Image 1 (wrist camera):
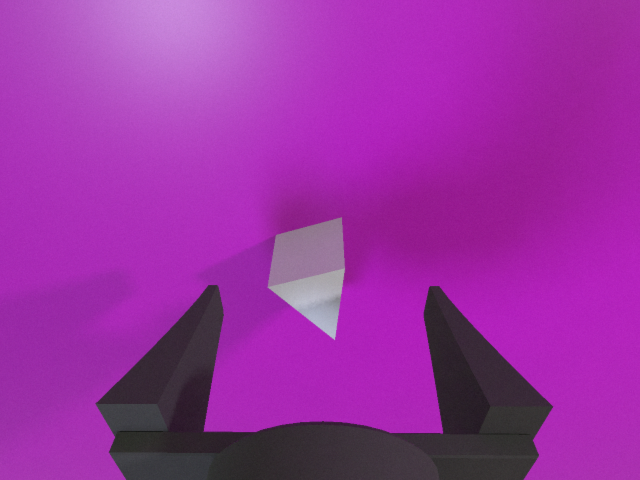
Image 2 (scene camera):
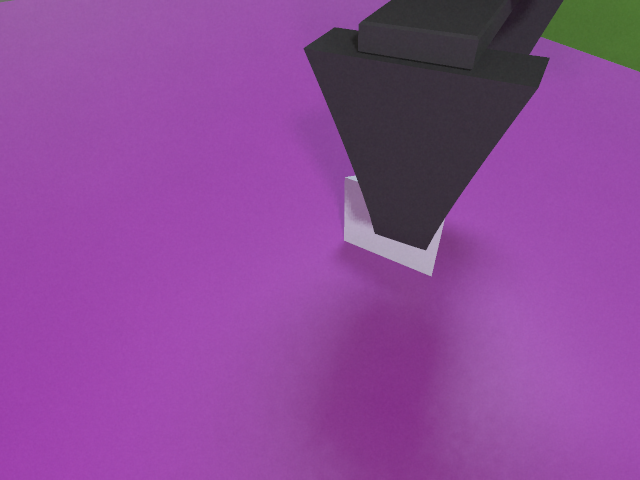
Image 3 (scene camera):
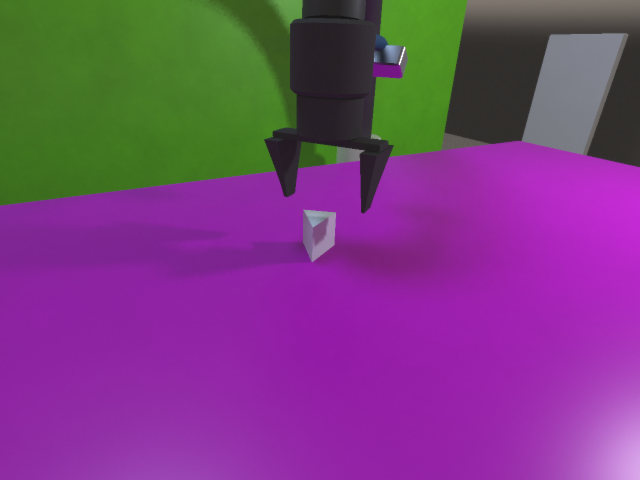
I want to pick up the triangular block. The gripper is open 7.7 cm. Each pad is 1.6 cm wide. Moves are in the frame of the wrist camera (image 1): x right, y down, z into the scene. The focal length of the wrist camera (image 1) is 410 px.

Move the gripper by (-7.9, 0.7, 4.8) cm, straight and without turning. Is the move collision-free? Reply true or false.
false

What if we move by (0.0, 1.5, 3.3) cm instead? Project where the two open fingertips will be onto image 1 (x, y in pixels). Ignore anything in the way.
(238, 321) and (407, 322)

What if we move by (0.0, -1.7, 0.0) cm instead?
(221, 254) and (426, 254)

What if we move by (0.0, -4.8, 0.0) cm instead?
(221, 171) and (426, 171)
